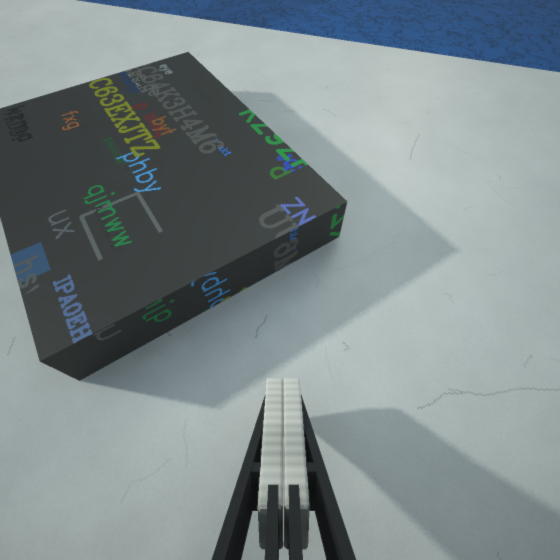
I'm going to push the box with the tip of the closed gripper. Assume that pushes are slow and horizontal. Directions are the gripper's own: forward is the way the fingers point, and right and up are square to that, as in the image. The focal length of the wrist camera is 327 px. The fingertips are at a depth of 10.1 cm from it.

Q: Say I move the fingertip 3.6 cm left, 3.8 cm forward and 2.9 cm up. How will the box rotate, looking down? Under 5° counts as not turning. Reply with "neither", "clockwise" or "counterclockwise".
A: neither

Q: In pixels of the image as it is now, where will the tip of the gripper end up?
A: (188, 267)
